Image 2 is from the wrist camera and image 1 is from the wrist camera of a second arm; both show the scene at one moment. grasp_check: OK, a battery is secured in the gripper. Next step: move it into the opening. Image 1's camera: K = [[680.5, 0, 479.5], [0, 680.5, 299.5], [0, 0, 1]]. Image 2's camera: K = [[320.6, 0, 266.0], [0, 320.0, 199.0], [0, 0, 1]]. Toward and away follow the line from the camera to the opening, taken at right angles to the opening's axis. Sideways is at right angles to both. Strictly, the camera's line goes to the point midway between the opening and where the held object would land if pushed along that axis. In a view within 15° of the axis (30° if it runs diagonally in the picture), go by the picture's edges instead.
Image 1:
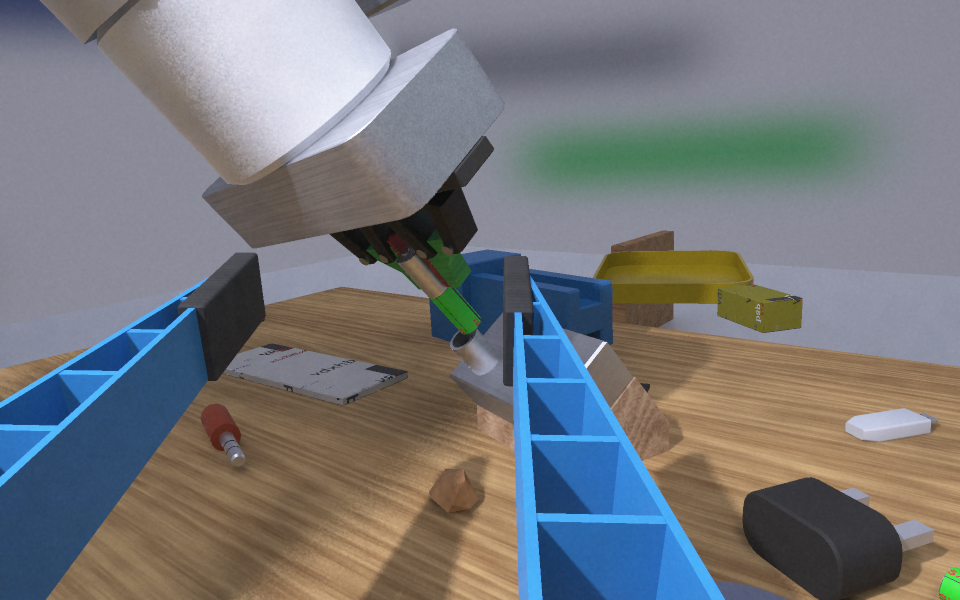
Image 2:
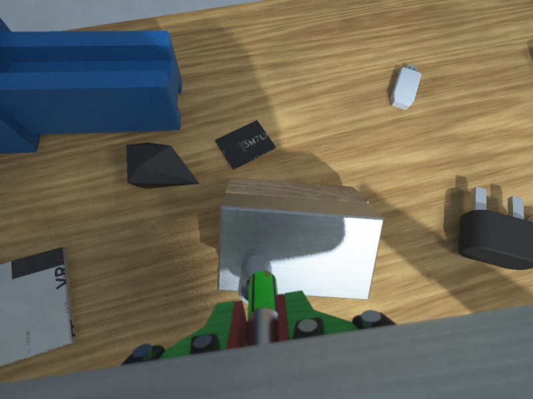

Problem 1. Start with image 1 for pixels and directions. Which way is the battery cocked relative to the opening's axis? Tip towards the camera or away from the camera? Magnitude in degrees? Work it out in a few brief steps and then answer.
Tip at (471, 325)
30 mm back along its center line: (428, 277)
If it were straight, that would be at (428, 276)
The difference has a component of 0.8 px towards the camera
At about 1.04 px/mm, that's 0.8 / 1.04 = 0.8 mm
Its back end leans asin(0.8 / 30) = 2° that way, so its tip points away from the camera
Answer: Away, 2°
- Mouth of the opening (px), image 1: (463, 337)
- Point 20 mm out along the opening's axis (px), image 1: (434, 306)
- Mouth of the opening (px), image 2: (255, 290)
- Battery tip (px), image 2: (262, 282)
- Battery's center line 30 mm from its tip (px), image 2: (264, 337)
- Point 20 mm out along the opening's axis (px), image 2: (253, 324)
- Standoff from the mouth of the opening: 2.3 mm
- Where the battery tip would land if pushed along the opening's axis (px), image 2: (262, 278)
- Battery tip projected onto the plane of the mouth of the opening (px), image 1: (474, 328)

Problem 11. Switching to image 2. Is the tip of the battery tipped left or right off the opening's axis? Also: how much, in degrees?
Left, 1°
